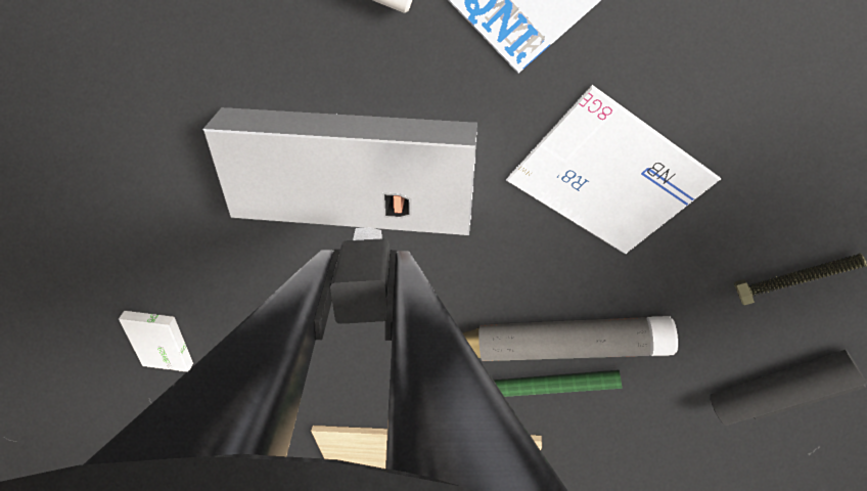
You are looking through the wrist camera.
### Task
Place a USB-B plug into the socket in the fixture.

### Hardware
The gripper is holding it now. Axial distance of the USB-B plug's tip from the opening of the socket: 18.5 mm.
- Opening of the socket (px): (397, 206)
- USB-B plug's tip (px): (369, 239)
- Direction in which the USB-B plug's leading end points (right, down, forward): [-0.04, -0.42, 0.91]
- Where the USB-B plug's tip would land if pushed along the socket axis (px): (380, 201)
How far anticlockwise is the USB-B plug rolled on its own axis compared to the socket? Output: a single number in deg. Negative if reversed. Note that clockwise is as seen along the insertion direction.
4
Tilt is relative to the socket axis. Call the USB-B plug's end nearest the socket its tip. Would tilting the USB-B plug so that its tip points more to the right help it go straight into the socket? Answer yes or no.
yes
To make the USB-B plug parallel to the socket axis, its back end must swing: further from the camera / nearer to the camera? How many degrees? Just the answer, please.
Further, 18 degrees
